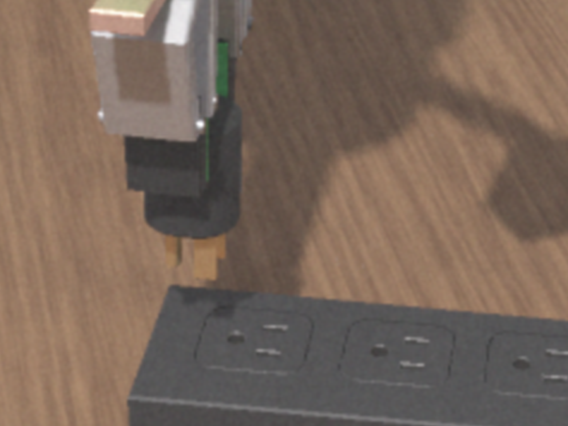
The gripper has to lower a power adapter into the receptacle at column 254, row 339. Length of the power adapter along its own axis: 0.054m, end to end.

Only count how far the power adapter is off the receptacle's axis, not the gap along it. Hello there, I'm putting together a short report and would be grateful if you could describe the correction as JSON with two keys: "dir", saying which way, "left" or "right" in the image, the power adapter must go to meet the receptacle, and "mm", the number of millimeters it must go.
{"dir": "right", "mm": 18}
